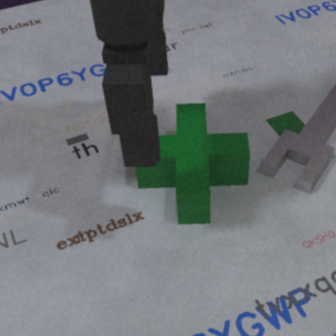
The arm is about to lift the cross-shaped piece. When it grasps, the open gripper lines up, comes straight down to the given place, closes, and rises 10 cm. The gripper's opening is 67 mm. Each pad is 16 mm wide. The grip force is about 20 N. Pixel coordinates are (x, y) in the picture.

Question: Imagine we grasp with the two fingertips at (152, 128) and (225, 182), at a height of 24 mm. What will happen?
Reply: It's held firmly, and lifts cleanly.
